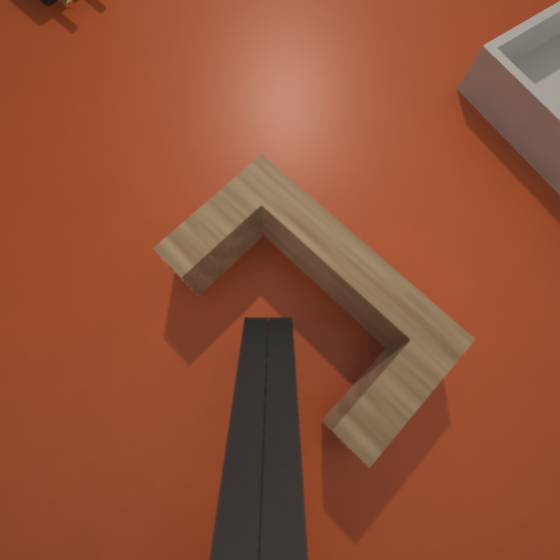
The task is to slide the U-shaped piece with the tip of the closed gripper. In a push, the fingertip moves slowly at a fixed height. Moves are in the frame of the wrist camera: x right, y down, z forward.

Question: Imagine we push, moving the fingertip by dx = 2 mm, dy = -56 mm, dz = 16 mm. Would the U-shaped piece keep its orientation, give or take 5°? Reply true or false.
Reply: false
